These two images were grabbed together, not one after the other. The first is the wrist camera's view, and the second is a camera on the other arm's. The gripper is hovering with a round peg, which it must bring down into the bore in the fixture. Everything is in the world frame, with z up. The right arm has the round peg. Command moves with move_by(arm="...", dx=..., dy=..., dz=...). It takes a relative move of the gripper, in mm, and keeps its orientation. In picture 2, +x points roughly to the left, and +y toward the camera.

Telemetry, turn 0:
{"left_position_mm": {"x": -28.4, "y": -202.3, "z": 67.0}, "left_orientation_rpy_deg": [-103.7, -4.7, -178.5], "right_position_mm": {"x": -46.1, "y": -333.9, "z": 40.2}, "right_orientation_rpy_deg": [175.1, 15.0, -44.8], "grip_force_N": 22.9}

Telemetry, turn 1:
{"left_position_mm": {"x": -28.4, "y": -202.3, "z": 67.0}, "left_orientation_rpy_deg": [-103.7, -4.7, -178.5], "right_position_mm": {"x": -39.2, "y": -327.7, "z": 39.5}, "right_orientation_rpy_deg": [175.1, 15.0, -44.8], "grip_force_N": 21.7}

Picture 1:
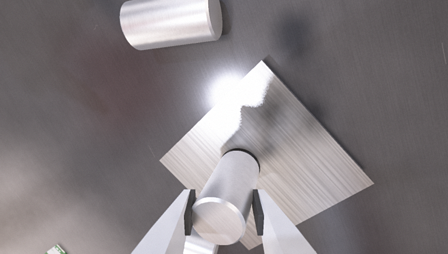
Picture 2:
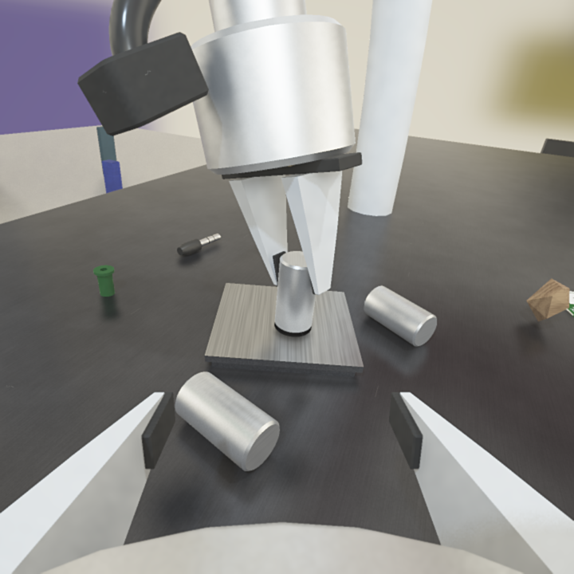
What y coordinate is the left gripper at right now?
-202.3 mm
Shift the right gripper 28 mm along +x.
move_by(arm="right", dx=28.0, dy=0.0, dz=0.0)
